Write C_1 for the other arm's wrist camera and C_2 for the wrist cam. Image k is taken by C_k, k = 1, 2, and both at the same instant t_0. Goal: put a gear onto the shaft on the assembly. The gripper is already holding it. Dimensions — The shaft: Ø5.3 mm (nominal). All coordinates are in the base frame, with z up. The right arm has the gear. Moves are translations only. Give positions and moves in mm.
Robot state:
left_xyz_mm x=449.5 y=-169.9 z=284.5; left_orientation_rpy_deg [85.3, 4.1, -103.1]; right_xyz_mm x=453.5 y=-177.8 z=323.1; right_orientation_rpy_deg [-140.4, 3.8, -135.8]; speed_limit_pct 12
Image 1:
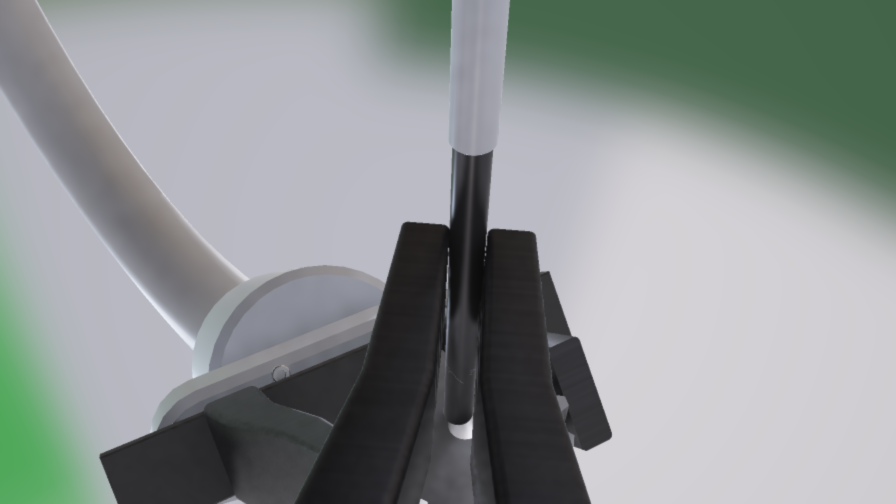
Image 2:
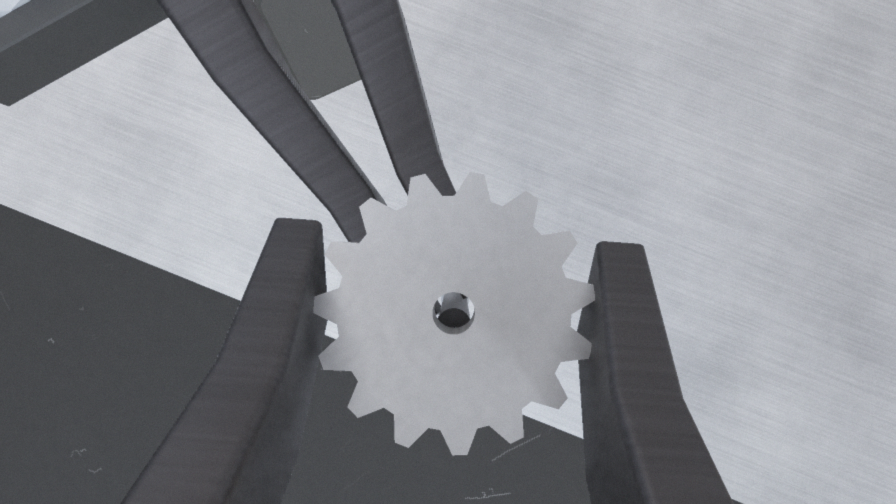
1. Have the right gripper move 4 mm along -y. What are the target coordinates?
x=453.5 y=-181.8 z=323.1
